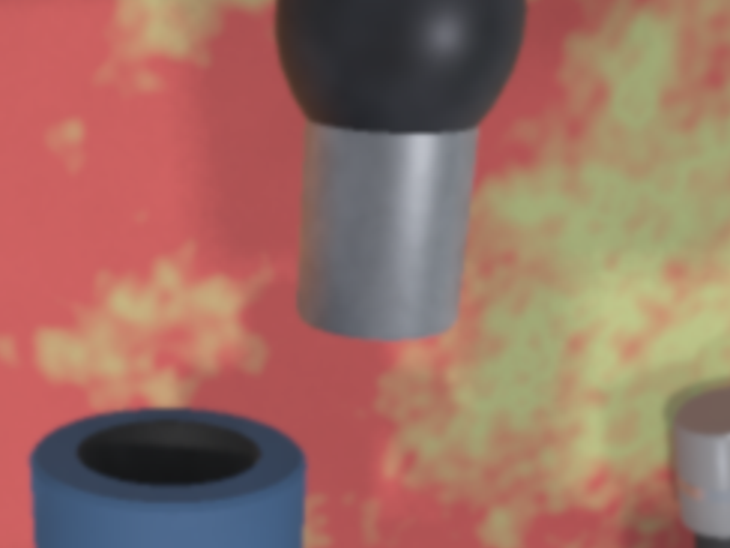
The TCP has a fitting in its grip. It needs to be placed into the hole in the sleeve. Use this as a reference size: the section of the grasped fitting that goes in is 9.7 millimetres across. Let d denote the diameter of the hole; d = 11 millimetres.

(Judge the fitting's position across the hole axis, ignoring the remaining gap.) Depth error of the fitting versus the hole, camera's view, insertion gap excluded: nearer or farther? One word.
farther

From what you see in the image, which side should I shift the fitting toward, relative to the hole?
The left

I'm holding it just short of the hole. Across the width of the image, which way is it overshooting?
To the right.
